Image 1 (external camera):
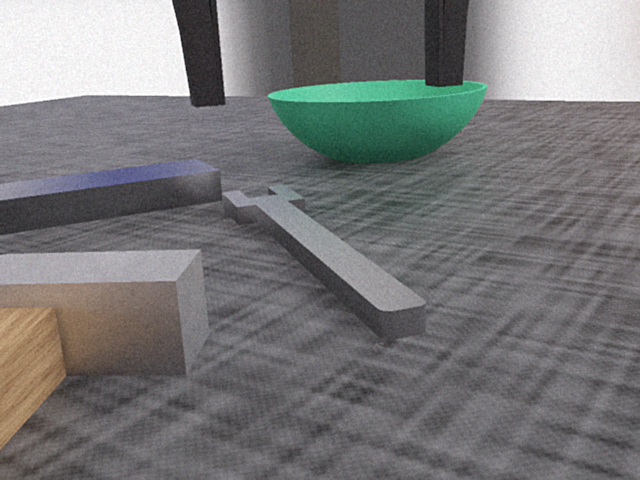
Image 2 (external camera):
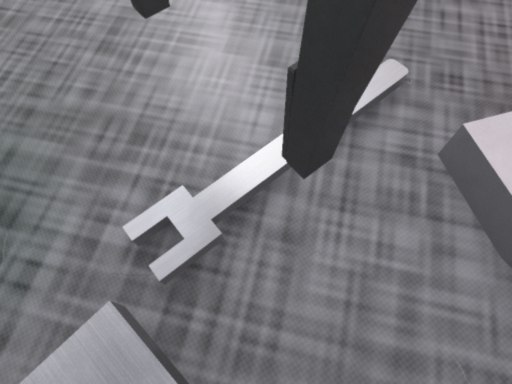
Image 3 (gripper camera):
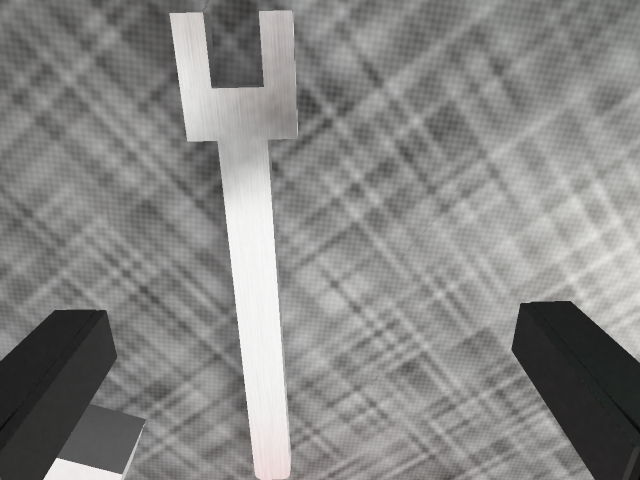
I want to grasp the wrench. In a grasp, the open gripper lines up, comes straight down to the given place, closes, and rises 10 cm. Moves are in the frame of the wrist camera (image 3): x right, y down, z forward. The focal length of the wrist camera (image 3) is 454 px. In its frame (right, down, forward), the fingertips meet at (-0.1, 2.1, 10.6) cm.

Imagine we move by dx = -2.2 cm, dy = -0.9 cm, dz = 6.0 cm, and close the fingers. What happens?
It's held firmly, and lifts cleanly.
